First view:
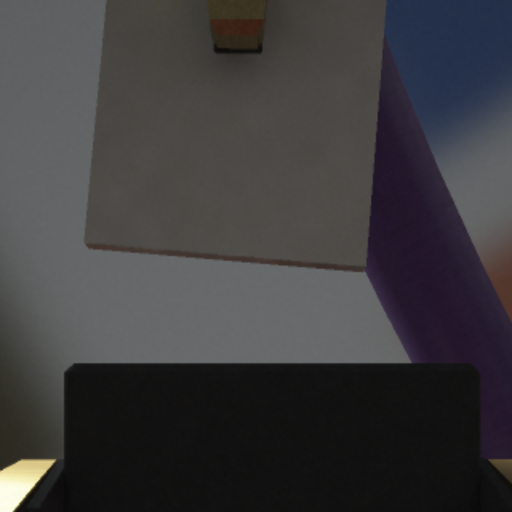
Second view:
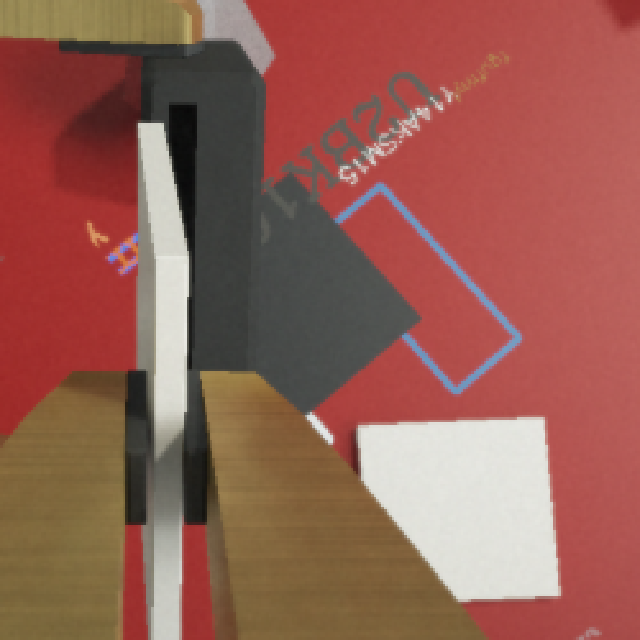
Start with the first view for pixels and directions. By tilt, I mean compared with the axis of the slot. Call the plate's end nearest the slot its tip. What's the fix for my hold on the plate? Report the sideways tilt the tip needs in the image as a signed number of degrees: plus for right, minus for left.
5°
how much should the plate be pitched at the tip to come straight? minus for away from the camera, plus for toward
-2°
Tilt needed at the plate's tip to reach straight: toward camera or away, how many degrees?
Away, 2°
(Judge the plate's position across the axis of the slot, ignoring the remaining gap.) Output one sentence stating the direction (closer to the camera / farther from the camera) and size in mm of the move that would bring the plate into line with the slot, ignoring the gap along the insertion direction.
Move it 5 mm farther from the camera.
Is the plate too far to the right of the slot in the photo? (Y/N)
N
